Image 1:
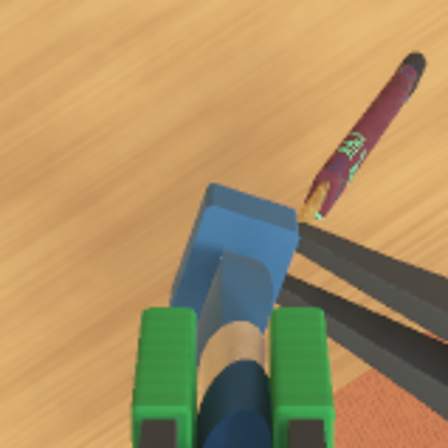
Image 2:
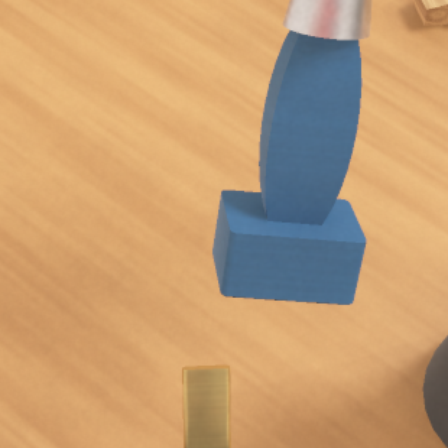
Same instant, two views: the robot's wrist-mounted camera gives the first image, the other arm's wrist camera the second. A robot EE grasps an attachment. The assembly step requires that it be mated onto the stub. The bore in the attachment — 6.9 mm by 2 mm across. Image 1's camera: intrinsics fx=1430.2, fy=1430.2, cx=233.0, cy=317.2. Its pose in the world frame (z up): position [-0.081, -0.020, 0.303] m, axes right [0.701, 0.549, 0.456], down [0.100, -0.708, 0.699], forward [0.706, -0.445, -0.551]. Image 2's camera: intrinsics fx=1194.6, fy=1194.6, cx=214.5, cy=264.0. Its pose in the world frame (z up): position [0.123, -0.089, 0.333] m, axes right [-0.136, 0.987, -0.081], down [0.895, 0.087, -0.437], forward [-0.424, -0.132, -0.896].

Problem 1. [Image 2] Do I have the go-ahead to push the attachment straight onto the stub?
No. Tilt the attachment's rear end 9° left and 15° away from the camera, pivoting on its leading end. Move the attachment 10.0 mm left and 4.1 mm toward the camera. Then slide it straight on.

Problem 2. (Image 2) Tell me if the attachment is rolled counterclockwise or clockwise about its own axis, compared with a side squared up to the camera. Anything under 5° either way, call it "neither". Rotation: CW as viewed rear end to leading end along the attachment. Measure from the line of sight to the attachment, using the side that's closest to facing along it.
Counterclockwise

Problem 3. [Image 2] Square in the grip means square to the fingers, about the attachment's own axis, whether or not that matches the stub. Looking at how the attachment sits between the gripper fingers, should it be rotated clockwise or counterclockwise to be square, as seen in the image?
Counterclockwise
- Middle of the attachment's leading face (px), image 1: [232, 252]
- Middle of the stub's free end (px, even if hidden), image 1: [250, 292]
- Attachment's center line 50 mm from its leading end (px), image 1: [232, 427]
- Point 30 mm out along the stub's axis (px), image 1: [183, 383]
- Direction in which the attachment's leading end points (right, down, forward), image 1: [0.00, -0.41, 0.91]
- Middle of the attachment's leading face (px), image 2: [280, 278]
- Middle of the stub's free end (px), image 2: [206, 367]
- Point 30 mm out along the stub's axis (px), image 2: [202, 141]
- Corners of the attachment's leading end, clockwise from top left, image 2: [211, 250], [336, 260], [354, 306], [220, 297]
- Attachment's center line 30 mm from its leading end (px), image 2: [319, 63]
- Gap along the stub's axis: 11.1 mm
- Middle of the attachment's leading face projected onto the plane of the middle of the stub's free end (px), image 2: [280, 357]
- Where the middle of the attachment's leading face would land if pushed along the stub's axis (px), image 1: [255, 224]

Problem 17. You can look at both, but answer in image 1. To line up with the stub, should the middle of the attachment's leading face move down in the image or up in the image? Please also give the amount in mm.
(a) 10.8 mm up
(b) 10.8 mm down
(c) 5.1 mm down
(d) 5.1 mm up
b

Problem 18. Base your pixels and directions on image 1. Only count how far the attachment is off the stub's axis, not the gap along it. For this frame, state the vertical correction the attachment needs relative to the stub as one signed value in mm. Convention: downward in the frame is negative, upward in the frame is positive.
-10.8 mm
